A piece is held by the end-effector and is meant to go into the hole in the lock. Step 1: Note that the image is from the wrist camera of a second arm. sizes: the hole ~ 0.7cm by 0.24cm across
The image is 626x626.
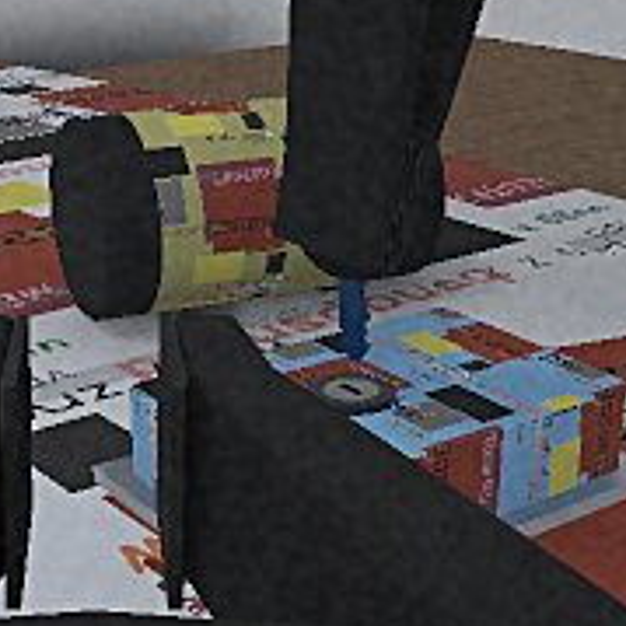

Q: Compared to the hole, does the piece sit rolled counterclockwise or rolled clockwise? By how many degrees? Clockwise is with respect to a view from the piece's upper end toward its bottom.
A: Hard to tell from this view: probably between 20 degrees clockwise and 34 degrees counterclockwise. A closer look or another angle would help.
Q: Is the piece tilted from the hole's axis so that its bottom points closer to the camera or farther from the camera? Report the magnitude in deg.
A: Farther, 2 degrees
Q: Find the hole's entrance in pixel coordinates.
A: (351, 389)
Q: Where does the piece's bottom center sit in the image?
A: (357, 359)
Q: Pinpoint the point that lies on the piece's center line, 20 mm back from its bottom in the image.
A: (353, 273)
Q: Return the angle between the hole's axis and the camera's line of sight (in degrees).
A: 68 degrees
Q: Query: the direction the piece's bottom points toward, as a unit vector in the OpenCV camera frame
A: [0.12, 0.90, 0.42]
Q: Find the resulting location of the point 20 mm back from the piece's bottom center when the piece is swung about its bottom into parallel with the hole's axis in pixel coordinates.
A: (358, 272)
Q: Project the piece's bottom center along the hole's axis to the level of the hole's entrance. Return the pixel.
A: (356, 389)
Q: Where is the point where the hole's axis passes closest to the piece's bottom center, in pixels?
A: (351, 358)
